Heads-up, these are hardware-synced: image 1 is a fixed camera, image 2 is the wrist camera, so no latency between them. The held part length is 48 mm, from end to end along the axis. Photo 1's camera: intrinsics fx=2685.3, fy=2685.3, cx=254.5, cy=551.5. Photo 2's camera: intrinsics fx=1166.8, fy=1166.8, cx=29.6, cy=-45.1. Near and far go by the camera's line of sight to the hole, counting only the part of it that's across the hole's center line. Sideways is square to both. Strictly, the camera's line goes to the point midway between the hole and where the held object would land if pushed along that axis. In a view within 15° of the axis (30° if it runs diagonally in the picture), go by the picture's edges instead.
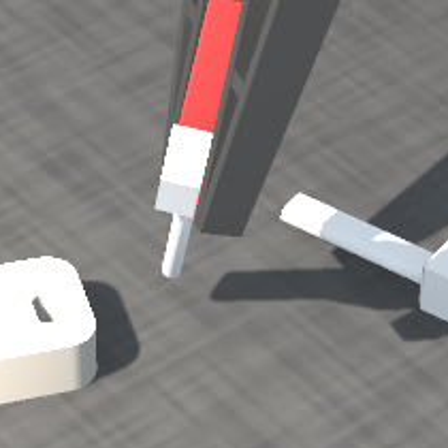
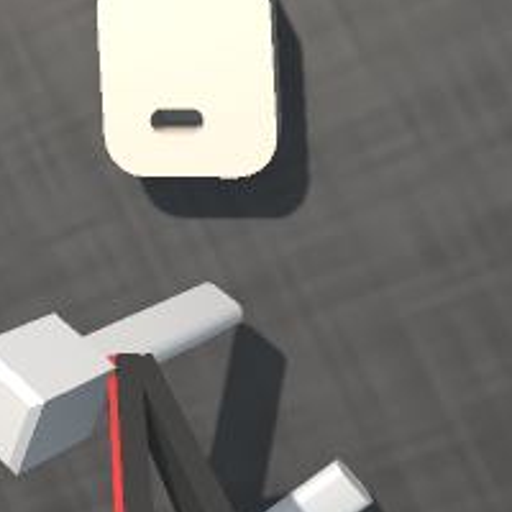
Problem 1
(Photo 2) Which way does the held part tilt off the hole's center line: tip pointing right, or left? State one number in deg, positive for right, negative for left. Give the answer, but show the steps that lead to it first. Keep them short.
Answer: Tip at (220, 303)
30 mm back along its center line: (91, 364)
If it were straight, that would be at (194, 390)
The difference has a component of 103.8 px left
At about 8.24 px/mm, that's 103.8 / 8.24 = 12.6 mm
Its back end leans asin(12.6 / 30) = 25° that way, so its tip points right
So: 25

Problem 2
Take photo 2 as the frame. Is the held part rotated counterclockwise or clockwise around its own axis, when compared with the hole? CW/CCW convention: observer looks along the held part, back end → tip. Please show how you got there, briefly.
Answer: Across its tip, its midline runs from (200, 287) to (241, 319)
Matched to the hole, that would run from (199, 298) to (243, 307)
So it's rolled about 26° clockwise
So: clockwise

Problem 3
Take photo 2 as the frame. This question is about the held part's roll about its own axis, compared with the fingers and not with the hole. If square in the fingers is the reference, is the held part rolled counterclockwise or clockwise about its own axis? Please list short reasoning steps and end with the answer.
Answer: Across its tip, its midline runs from (200, 287) to (241, 319)
Square in the fingers, that would run from (199, 298) to (243, 308)
So it's rolled about 26° clockwise
So: clockwise

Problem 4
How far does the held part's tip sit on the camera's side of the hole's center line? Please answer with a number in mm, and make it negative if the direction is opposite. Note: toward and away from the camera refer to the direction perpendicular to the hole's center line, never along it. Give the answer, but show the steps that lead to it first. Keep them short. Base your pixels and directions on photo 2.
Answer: Photo 2: tip at (220, 303), hole at (176, 121)
Photo 1: tip at (173, 259), hole at (44, 309)
Let g be the gap along the axis, d the offset away from photo 2's camera, and s the offset to the right in photo 2
s ≈ 16.6 mm
In photo 2 it looks 17.9 mm out along the axis: 0.25 g + 0.95 d - 0.18 s = 17.9
In photo 1 it looks 8.7 mm out along the axis: 0.73 g - 0.17 d + 0.66 s = 8.7
Solving: g = 1.9 mm, d = 21.5 mm
So: -21.5

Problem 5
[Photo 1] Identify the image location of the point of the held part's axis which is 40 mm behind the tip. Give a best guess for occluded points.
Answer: (193, 175)

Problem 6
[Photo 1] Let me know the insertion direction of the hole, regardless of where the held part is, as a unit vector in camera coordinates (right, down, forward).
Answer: [-0.03, 0.67, 0.74]

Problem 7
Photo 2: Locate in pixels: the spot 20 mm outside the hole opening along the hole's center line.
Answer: (155, 152)

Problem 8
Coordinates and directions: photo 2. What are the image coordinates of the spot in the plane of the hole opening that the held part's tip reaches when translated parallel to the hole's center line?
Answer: (222, 298)

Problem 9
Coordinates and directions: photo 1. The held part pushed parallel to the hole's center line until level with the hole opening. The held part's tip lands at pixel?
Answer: (173, 266)

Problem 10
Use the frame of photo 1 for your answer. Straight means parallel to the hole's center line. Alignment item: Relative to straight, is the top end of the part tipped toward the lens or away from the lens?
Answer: The top end is tipped 26° toward the lens.

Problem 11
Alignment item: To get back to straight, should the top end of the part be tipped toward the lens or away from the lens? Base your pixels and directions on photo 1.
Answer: The top end should be tipped 26° away from the lens.

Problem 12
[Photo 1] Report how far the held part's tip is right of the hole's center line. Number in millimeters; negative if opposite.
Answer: 24.5

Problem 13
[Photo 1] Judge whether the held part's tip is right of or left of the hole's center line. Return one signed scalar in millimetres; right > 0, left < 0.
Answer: 24.5
